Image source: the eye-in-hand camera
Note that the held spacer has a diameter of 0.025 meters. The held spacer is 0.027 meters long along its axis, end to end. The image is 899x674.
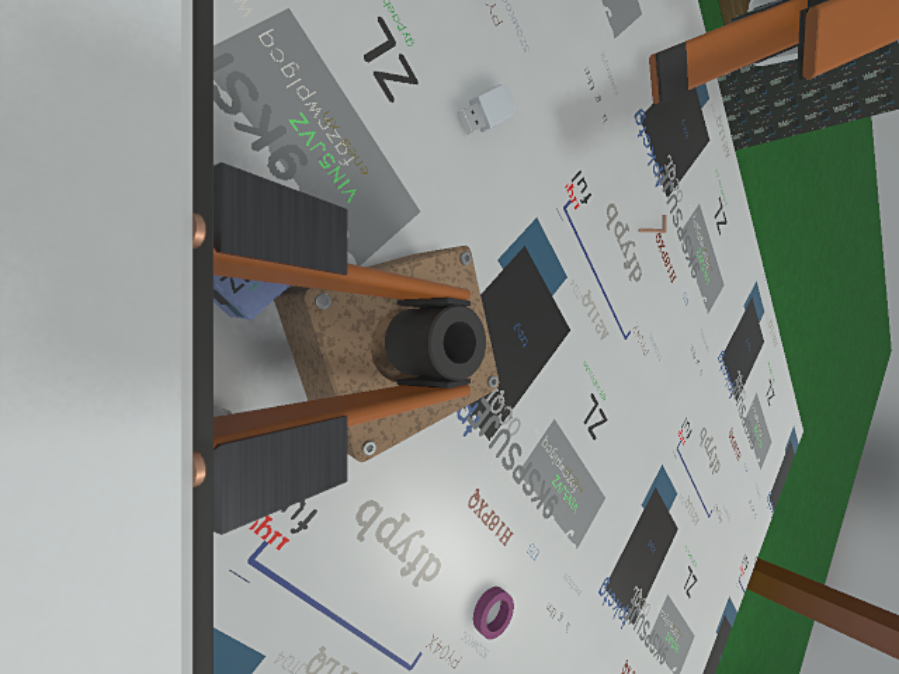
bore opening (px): (404, 345)
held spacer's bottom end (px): (413, 341)
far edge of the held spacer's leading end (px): (439, 345)
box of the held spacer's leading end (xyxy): [384, 308, 439, 374]
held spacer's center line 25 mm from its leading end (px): (456, 342)
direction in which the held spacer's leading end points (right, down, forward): [-0.63, 0.00, 0.78]
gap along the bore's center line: 10.3 mm
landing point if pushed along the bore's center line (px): (399, 339)
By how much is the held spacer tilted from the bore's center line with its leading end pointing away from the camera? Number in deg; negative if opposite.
-1.9
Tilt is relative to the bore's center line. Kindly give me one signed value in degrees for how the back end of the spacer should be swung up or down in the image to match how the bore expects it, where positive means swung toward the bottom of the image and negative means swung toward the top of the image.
+3.8°
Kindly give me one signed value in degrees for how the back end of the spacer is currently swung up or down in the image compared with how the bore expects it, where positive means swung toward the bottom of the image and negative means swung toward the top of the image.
-3.8°
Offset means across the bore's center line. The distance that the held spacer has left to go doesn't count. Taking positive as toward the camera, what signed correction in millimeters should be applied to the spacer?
-2.7 mm
